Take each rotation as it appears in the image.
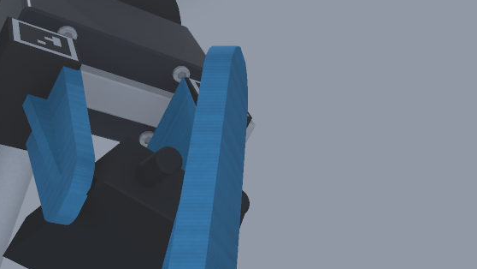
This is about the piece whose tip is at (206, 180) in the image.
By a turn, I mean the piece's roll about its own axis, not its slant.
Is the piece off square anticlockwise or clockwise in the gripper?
Clockwise
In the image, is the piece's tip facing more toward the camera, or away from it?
Toward
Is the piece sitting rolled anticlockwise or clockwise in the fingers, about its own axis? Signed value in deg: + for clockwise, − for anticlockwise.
+18
